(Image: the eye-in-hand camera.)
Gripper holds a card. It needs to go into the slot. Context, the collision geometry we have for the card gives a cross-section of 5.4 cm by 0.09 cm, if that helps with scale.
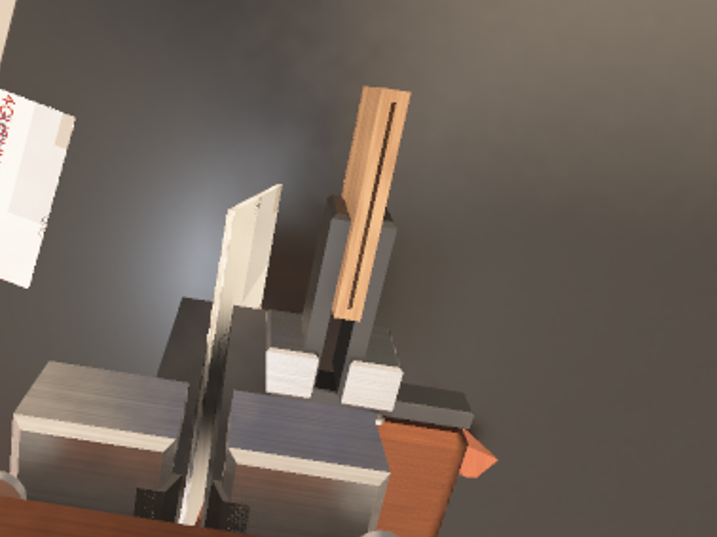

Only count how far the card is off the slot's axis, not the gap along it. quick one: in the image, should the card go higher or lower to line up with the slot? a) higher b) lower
a

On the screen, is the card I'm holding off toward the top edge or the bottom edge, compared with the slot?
bottom

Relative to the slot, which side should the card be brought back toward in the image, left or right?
Right

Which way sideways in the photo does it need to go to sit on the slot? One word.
right

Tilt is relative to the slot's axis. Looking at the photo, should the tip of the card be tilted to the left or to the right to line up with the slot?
To the left.

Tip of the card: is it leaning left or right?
Right.

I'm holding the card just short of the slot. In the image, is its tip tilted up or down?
Down

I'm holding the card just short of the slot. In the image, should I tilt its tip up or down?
Up
